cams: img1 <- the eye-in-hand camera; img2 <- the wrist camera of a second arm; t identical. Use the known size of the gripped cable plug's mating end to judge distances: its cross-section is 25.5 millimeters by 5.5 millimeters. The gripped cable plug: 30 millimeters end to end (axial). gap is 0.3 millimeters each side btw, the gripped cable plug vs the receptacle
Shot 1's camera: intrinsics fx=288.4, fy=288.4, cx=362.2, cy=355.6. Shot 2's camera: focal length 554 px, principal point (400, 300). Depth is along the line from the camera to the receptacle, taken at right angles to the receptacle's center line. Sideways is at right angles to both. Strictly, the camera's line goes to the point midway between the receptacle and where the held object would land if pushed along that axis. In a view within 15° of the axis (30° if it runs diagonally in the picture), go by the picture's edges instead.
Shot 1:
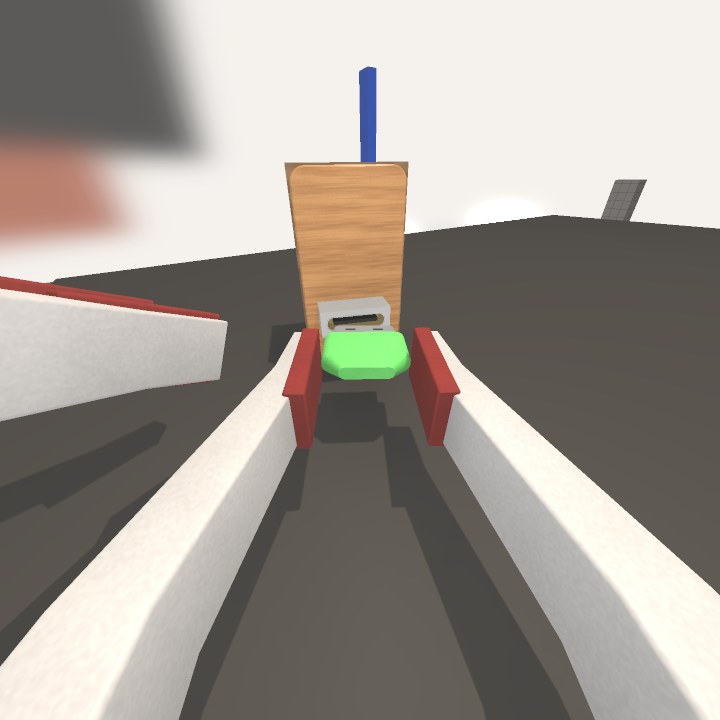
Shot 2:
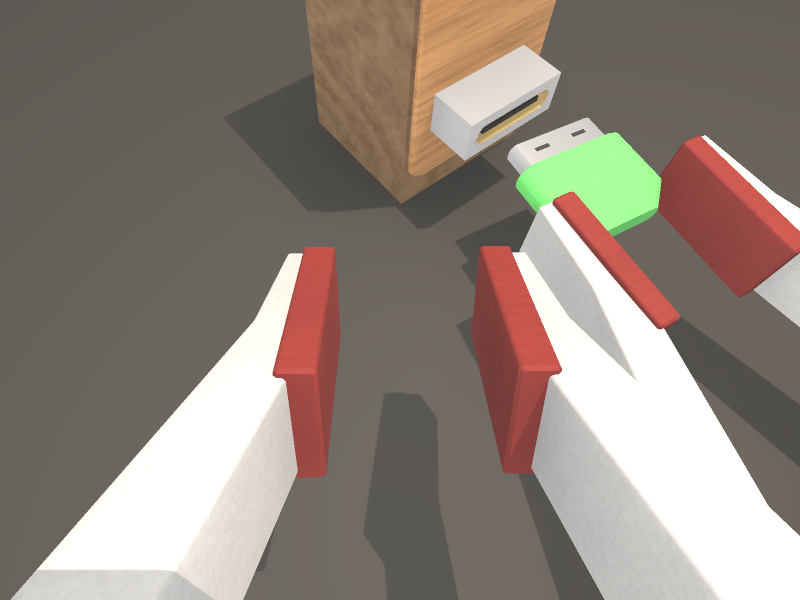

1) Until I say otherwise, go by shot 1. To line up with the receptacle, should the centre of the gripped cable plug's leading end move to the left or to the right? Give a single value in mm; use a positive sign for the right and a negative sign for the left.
-1
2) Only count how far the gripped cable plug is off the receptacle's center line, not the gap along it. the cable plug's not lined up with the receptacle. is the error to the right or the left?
to the right
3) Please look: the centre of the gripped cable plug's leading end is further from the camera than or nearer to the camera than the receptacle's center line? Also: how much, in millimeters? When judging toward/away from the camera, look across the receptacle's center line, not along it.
0 mm
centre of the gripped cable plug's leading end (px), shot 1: (363, 331)
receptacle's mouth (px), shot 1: (356, 321)
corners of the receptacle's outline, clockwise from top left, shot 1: (327, 318), (383, 313), (383, 324), (328, 330)
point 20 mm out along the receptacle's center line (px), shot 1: (365, 342)
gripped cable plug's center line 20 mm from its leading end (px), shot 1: (365, 356)
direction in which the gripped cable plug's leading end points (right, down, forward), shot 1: [-0.03, -0.54, 0.84]
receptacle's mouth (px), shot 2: (513, 116)
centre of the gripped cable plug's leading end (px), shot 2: (548, 138)
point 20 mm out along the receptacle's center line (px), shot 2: (569, 162)
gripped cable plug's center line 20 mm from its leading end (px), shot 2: (597, 194)
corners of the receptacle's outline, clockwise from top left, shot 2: (479, 129), (550, 86), (544, 104), (475, 147)
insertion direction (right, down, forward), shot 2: [-0.64, -0.69, 0.35]
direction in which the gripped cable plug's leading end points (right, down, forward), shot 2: [-0.49, -0.78, 0.39]
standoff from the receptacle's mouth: 11 mm
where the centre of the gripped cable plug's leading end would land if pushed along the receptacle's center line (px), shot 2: (516, 112)
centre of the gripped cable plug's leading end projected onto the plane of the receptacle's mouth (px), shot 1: (358, 320)
